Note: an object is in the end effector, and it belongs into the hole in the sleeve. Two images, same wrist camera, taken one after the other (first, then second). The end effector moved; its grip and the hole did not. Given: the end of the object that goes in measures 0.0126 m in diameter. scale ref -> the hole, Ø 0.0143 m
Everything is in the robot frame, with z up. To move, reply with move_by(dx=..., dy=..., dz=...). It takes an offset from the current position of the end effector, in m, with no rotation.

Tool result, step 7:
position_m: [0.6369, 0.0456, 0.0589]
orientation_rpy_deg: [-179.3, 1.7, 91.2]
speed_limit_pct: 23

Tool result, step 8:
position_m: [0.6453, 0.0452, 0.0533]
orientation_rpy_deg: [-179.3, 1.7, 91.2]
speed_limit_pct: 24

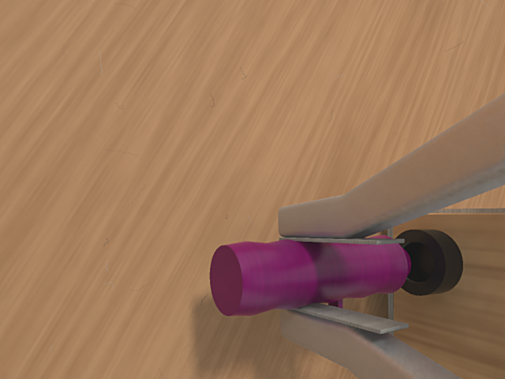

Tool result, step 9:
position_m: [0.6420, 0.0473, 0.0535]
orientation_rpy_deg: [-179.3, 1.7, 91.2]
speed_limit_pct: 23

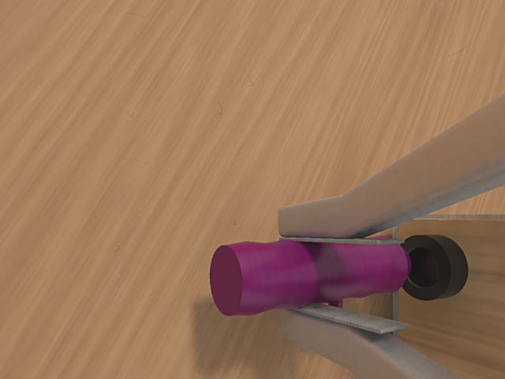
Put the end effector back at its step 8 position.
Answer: move_by(dx=0.0033, dy=-0.0021, dz=-0.0002)

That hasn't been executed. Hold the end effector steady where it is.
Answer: move_by(dx=0.0000, dy=0.0000, dz=0.0000)
